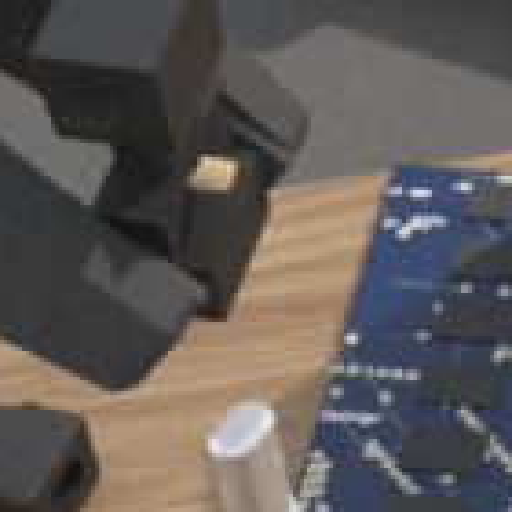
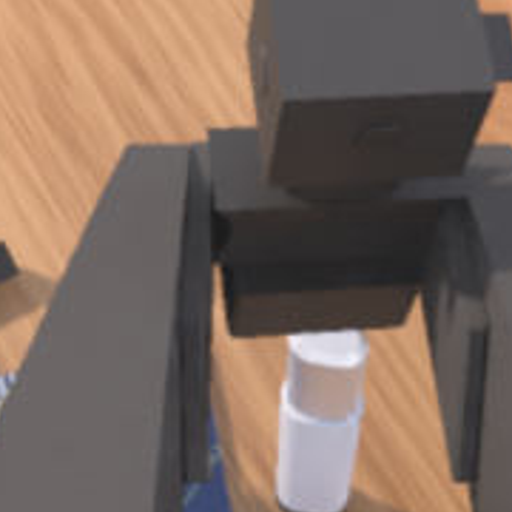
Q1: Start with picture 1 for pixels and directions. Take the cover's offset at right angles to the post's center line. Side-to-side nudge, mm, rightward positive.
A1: 1.0 mm
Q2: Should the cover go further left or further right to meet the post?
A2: right
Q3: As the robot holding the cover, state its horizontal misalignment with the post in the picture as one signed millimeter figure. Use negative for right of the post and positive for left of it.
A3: +1.0 mm
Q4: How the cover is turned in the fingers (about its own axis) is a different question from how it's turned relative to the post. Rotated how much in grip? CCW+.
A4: +7°
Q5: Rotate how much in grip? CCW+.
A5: -7°
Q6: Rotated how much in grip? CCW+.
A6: +7°
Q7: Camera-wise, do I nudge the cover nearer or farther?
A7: nearer
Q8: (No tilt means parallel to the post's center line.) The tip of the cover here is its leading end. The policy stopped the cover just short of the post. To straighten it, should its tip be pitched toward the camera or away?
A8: Its tip should be pitched toward the camera.
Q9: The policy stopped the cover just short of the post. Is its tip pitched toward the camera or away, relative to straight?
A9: Its tip is pitched away from the camera.
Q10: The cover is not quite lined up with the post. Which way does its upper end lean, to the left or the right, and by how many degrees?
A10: To the left, 2°
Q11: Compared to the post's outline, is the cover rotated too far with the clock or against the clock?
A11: against
